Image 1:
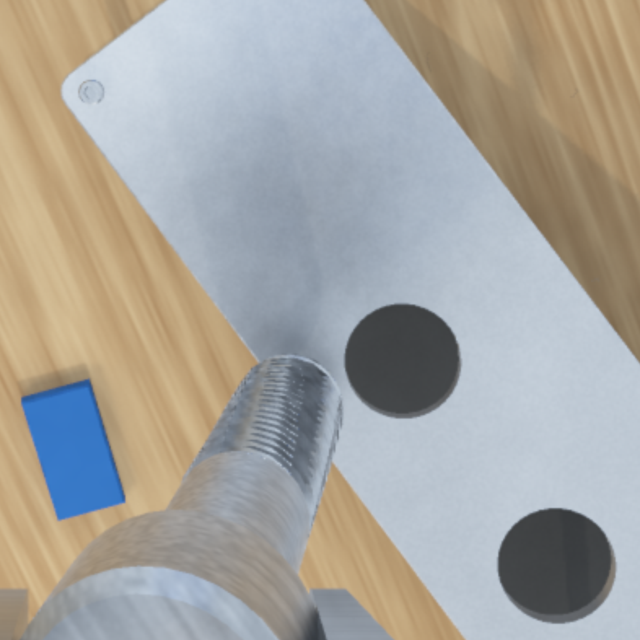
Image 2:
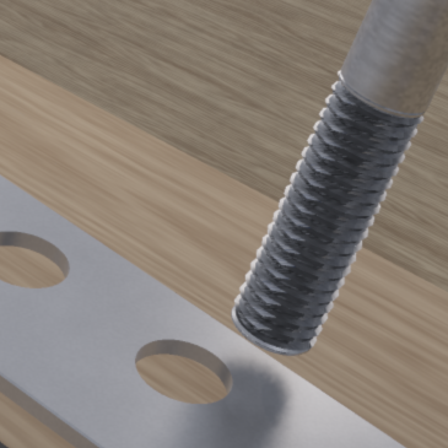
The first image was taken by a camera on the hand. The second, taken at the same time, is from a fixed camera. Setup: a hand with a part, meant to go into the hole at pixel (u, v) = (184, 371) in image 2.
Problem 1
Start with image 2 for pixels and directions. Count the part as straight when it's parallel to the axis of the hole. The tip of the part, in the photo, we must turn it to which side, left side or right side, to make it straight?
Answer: right
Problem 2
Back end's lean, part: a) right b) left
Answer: a
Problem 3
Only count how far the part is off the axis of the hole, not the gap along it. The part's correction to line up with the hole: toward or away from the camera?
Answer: Toward
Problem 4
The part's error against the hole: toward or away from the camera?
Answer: Away
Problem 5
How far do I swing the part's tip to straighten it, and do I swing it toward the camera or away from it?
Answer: 4.6°, away from the camera
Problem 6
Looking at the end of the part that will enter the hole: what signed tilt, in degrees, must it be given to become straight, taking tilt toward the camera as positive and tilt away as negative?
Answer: -4.6°
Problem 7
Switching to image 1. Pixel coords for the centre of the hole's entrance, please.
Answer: (402, 361)
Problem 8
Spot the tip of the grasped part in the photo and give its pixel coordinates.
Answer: (290, 405)
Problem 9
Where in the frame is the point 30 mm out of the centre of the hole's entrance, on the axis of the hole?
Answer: (416, 397)
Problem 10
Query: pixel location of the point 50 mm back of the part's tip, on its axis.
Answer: (252, 493)
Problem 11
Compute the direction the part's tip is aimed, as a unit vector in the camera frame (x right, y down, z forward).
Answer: [0.20, -0.06, 0.98]
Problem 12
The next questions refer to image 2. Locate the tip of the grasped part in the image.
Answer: (271, 330)
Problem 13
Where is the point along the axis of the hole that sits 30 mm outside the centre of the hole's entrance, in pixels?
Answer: (222, 257)
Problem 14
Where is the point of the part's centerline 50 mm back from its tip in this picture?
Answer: (361, 137)
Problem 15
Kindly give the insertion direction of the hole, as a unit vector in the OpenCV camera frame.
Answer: [-0.27, 0.82, 0.50]
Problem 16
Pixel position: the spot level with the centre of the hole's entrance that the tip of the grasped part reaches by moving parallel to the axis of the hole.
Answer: (262, 353)
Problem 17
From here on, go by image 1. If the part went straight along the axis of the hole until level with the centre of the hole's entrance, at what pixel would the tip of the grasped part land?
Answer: (291, 397)
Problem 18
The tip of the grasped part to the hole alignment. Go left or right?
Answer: Right
